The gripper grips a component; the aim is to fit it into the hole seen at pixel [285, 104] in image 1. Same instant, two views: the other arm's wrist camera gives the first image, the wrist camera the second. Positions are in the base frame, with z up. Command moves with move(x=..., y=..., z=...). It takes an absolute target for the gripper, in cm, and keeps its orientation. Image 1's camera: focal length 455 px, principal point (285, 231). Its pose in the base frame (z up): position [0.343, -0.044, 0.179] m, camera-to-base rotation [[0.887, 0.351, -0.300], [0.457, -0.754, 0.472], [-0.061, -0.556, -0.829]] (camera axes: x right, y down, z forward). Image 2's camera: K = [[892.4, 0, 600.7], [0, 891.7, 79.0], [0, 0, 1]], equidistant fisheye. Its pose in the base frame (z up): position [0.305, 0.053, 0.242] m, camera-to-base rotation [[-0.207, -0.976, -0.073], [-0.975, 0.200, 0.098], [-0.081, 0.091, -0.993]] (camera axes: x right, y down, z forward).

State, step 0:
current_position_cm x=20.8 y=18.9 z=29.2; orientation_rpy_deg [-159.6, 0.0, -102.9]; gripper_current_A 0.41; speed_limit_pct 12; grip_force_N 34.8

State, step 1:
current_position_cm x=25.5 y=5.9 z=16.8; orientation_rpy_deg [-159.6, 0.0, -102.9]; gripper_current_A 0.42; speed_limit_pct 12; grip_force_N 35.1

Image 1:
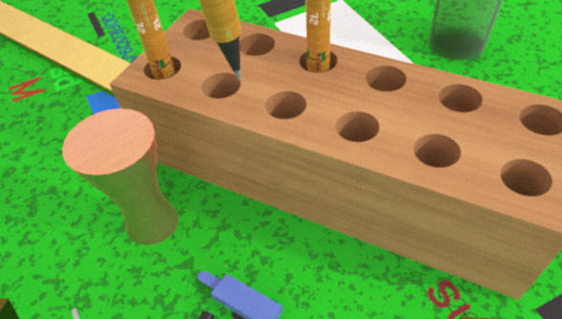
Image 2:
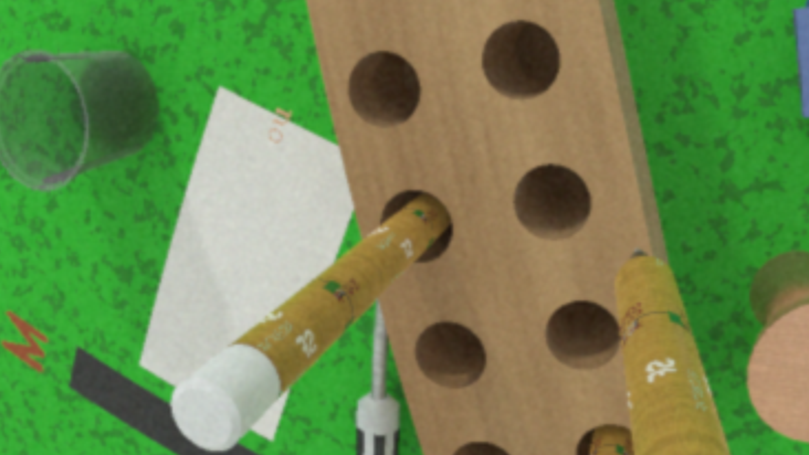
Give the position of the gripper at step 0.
x=20.8 y=18.9 z=29.2
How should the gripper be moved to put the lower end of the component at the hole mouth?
move(x=26.3, y=7.8, z=14.4)
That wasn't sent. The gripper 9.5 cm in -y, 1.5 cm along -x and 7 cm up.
move(x=24.0, y=-3.6, z=23.8)
